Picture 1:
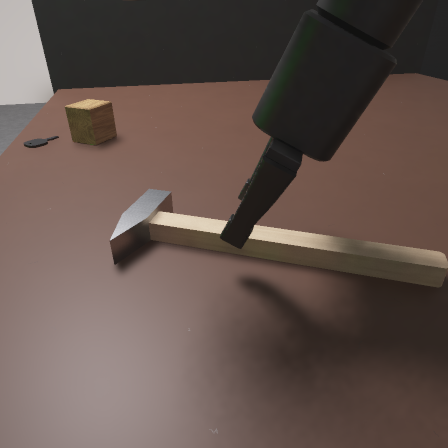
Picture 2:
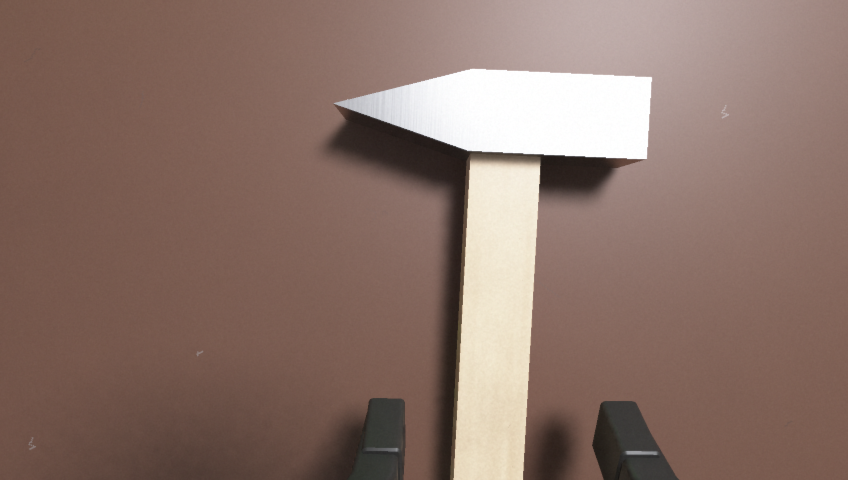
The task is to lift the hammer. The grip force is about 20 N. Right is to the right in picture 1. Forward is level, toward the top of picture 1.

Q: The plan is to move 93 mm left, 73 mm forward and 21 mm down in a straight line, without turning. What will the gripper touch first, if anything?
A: The hammer
